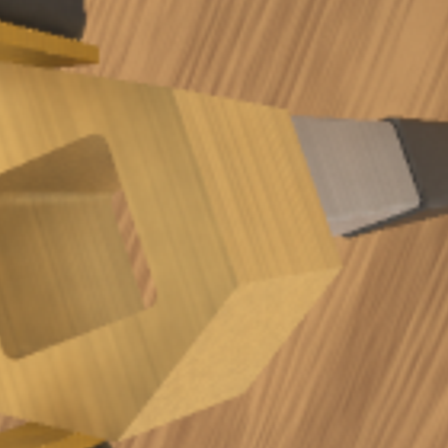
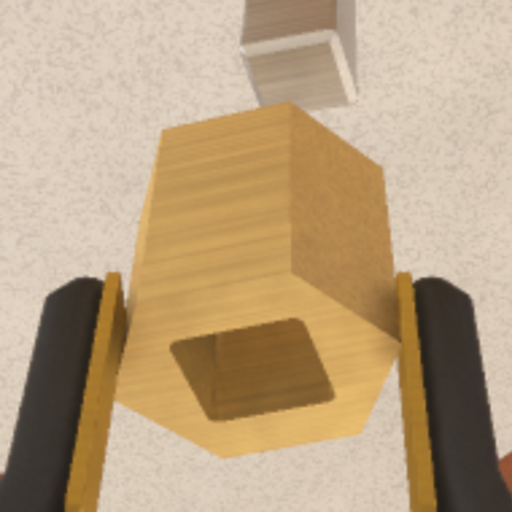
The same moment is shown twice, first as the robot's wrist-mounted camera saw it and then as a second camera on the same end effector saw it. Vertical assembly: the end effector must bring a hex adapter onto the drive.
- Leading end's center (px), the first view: (192, 237)
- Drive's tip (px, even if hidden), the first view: (229, 189)
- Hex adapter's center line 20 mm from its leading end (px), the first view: (70, 246)
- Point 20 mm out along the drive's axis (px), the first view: (136, 197)
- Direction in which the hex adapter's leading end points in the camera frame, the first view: [0.27, 0.03, 0.96]
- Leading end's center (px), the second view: (259, 192)
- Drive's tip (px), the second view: (298, 81)
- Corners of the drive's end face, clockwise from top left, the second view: (245, 56), (329, 41), (350, 104), (269, 119)
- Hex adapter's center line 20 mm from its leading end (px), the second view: (254, 351)
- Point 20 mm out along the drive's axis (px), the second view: (293, 207)
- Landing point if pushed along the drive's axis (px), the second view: (267, 97)
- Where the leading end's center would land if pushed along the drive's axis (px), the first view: (258, 226)
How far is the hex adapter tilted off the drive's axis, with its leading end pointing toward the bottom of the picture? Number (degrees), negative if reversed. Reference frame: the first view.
2
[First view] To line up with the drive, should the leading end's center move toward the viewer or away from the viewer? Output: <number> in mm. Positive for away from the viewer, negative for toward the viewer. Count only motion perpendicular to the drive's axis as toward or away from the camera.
2.6
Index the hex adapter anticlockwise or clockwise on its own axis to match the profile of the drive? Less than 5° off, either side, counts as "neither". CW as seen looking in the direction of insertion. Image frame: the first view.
neither
